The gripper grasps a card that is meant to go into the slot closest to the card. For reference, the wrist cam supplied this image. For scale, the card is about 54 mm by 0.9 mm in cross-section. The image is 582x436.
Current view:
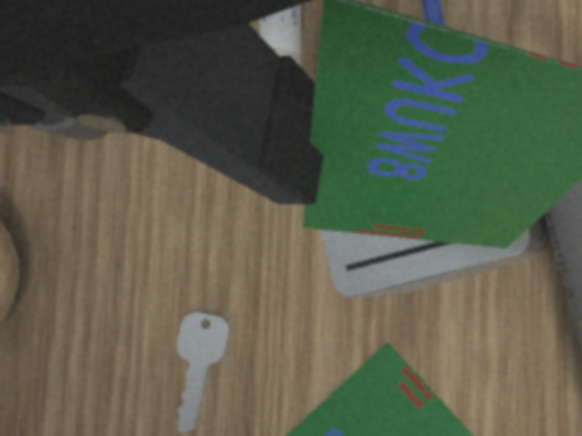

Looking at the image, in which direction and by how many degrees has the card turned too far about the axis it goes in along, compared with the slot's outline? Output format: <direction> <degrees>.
clockwise 14.8
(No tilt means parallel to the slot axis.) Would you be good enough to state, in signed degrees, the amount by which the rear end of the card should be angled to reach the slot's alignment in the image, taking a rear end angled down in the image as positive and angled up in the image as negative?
+20.7°
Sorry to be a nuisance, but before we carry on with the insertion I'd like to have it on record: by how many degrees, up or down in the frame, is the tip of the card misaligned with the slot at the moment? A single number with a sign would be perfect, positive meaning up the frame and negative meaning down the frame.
-20.7°
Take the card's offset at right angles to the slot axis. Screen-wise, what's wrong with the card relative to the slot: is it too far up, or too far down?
It's too far up on the screen.
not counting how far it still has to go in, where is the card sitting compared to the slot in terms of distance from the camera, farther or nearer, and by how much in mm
nearer, 5.3 mm
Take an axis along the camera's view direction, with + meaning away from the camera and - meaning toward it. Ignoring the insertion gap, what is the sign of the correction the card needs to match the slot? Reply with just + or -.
+
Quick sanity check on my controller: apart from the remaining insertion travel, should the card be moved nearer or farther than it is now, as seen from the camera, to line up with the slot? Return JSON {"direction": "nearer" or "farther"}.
{"direction": "farther"}
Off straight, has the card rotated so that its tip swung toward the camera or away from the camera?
Away from the camera
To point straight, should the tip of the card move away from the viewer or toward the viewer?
toward
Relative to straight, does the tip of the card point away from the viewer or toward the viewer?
away
